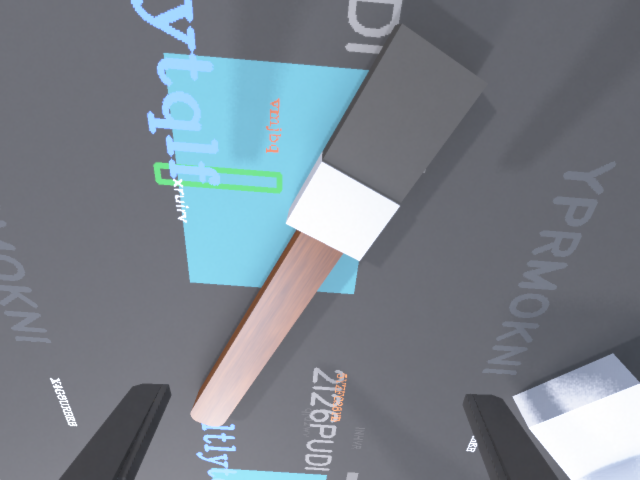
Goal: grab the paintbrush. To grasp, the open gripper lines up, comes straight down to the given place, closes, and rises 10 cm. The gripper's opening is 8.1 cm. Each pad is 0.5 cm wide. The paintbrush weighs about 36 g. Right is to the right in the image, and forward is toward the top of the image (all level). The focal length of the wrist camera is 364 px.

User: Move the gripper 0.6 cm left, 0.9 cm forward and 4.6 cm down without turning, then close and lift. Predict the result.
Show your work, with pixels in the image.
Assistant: Open fingertips: [195, 270] and [411, 277]
Their height above the table: 1.6 cm
Way in: clear.
Between the pads: nothing. They close 0.4 cm short of it.
Answer: The fingers miss it, and close on air.
